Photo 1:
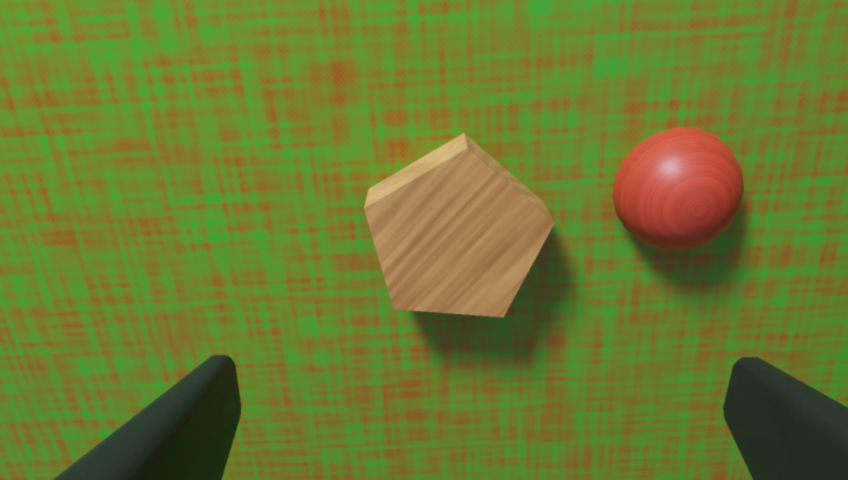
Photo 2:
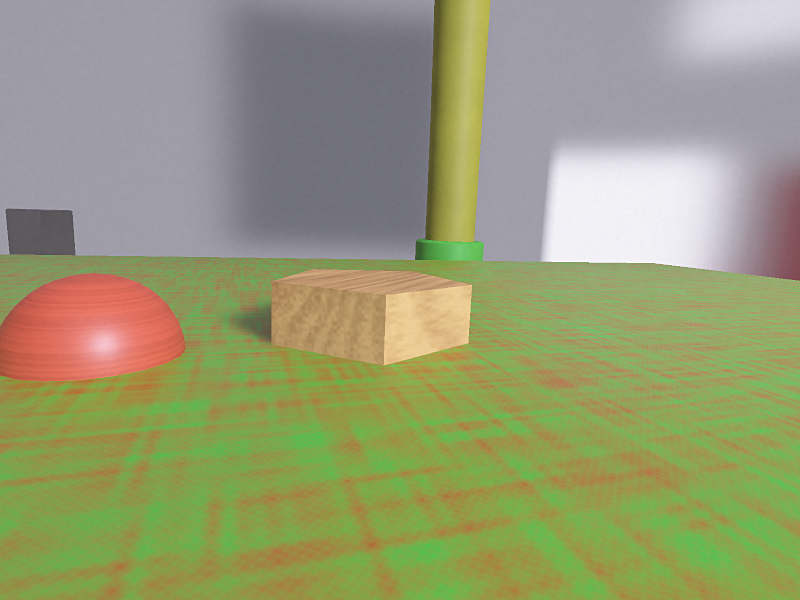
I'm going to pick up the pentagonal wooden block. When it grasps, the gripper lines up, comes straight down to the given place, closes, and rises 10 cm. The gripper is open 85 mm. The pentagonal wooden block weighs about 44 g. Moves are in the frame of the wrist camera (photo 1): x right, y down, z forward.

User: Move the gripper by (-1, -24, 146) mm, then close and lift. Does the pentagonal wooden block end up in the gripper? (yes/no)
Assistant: yes
